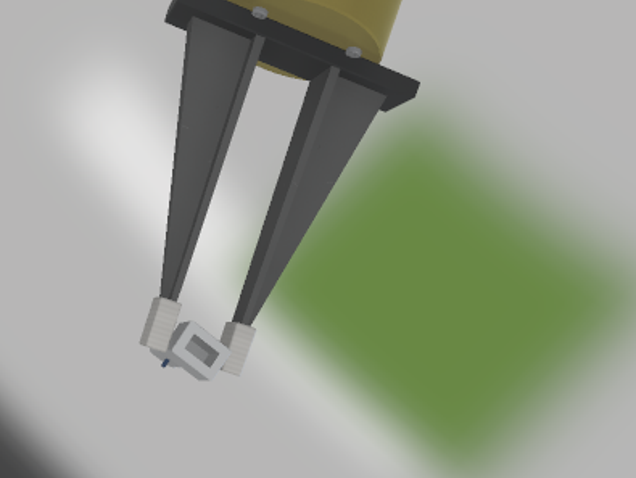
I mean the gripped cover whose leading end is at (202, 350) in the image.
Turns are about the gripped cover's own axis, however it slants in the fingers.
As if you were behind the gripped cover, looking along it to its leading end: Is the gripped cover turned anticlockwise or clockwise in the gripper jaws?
Anticlockwise

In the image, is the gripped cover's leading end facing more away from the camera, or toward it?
Toward

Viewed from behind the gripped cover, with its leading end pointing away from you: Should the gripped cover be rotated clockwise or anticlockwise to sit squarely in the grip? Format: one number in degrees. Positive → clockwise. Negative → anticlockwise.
18
